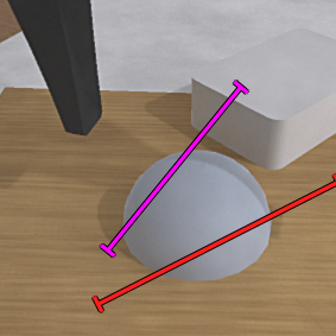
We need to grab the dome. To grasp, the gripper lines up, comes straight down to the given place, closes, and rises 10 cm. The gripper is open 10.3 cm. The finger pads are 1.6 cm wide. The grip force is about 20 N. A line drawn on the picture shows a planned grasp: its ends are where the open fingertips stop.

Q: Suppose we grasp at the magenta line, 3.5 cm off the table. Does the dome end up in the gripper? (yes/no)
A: no
